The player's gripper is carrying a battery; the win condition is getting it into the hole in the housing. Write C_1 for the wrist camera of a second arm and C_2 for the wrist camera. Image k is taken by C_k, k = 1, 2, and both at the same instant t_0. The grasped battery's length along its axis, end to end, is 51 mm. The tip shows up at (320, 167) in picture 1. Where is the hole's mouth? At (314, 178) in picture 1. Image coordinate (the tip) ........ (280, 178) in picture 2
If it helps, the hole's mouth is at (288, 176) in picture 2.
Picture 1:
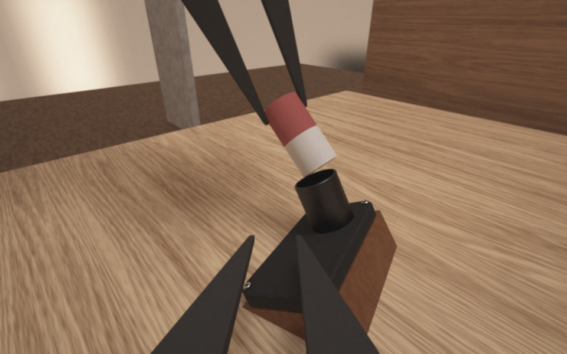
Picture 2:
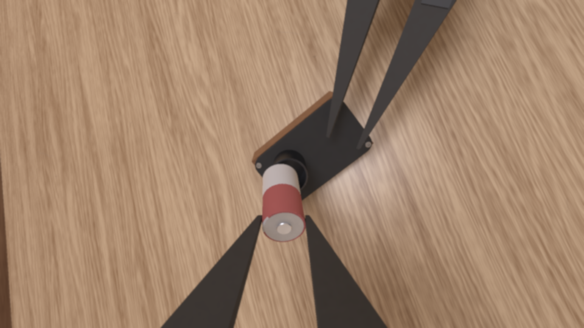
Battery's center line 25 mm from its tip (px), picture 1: (299, 135)
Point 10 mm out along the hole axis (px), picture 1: (309, 164)
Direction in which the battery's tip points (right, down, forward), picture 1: [0.54, 0.84, -0.05]
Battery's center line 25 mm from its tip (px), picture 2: (281, 200)
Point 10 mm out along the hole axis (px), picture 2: (288, 180)
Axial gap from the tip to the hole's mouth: 5 mm
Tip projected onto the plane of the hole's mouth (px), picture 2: (280, 176)
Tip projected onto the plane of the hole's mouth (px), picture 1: (323, 173)
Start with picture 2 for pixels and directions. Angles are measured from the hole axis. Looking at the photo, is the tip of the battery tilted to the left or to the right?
To the left.
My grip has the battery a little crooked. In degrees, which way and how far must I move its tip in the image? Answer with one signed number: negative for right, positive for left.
-7°
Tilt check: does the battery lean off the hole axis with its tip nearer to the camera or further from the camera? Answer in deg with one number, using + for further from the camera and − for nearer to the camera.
-17
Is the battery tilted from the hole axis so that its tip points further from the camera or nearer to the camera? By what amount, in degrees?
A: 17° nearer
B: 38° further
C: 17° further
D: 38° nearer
A
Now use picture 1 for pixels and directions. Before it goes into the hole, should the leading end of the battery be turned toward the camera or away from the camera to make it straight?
away
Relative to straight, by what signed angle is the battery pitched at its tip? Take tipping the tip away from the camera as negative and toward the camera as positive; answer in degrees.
+15°
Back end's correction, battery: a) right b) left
a
